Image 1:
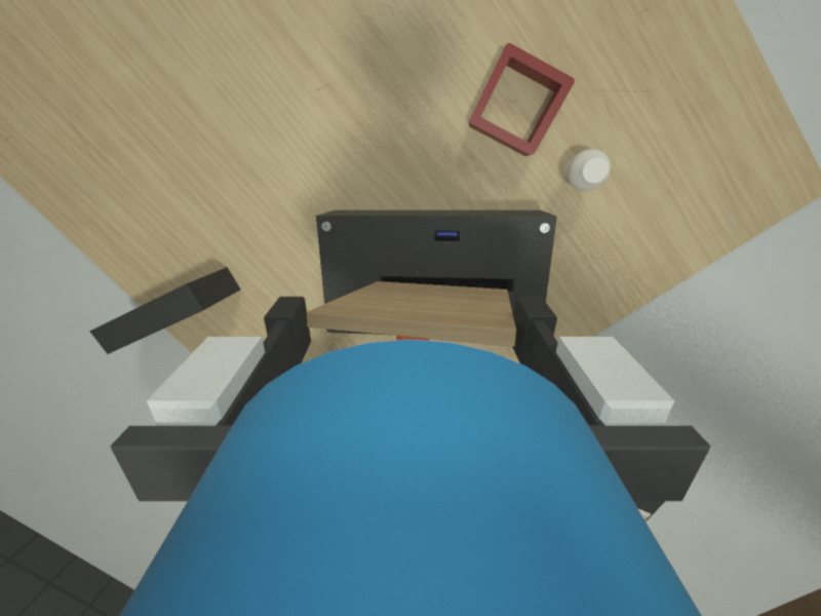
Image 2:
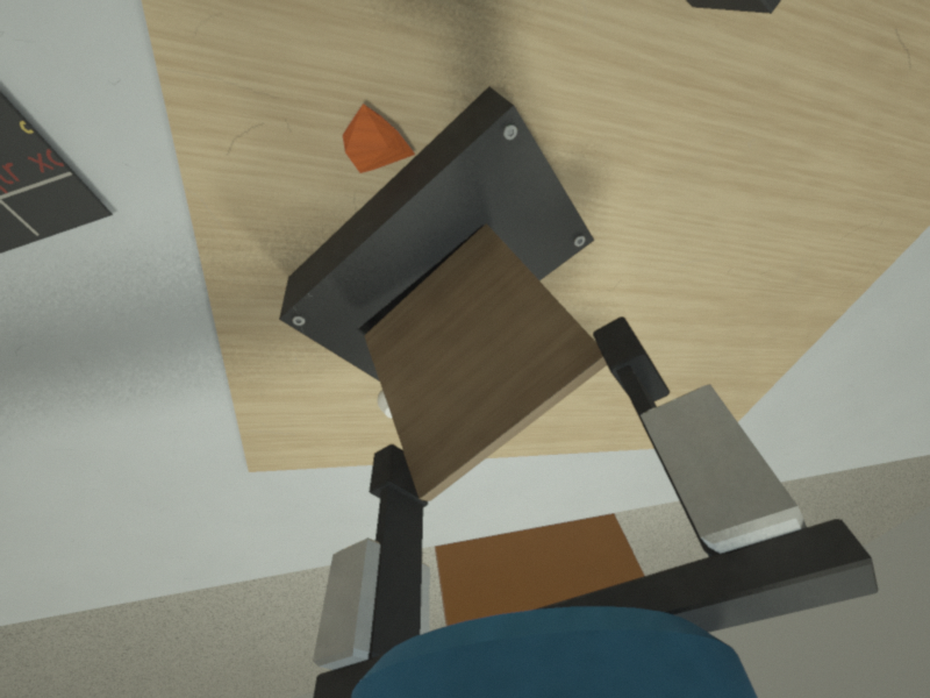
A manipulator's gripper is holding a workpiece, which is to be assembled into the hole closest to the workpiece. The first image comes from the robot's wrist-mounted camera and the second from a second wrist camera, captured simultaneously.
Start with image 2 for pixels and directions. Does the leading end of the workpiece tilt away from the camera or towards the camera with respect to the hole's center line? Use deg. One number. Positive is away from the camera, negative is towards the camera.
-3

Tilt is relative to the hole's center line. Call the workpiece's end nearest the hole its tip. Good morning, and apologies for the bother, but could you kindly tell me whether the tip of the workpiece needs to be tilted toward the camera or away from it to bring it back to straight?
Away

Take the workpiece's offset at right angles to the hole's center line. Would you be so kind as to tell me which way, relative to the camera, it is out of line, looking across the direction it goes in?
Toward the camera

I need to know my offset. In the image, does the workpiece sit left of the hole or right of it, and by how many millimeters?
Right of it, 1.9 mm

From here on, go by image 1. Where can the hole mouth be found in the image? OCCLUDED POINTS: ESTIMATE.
(445, 284)

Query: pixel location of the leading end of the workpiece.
(439, 290)

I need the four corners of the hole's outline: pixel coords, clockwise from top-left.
(380, 277), (513, 279), (512, 292), (381, 289)

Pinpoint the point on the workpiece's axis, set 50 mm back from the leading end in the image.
(420, 310)

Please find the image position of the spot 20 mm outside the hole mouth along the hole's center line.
(445, 296)

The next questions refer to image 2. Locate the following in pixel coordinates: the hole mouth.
(422, 286)

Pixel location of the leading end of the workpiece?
(426, 285)

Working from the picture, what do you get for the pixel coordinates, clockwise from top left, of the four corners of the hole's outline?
(358, 329), (482, 226), (492, 238), (370, 337)

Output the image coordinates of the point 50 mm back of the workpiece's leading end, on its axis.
(474, 368)

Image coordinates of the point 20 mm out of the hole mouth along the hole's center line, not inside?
(428, 314)

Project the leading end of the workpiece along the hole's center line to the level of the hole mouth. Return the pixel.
(425, 279)

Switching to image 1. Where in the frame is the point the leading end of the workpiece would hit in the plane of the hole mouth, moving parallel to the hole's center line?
(439, 287)

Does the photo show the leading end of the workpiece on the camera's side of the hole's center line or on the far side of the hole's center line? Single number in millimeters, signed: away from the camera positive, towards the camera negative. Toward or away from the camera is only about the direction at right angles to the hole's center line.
1.8

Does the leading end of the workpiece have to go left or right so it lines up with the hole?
Right

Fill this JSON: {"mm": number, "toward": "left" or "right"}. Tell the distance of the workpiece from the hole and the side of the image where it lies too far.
{"mm": 3.1, "toward": "left"}
